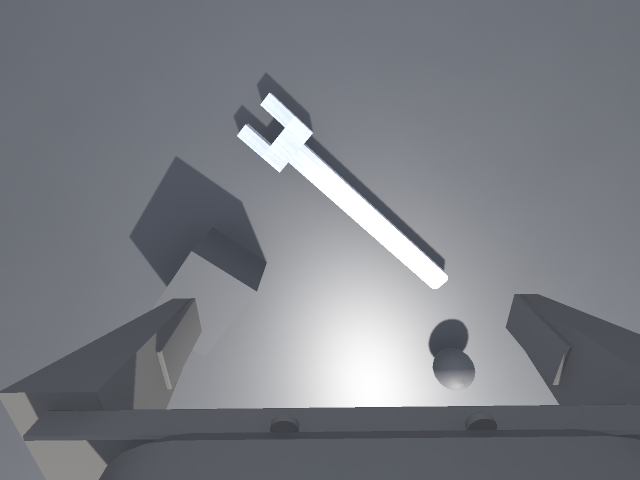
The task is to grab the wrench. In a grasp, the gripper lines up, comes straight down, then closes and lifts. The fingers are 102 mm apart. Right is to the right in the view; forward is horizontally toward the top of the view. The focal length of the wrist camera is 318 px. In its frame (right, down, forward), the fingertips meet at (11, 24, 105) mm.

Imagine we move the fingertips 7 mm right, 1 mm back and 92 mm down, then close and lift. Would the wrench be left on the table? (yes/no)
yes

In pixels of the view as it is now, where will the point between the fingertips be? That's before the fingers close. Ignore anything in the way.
(350, 221)

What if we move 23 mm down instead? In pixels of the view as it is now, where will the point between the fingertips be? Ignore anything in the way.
(348, 277)

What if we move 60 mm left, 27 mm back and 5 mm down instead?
(189, 365)

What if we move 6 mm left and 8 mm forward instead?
(335, 291)

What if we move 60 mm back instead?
(347, 435)

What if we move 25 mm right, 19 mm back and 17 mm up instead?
(437, 399)
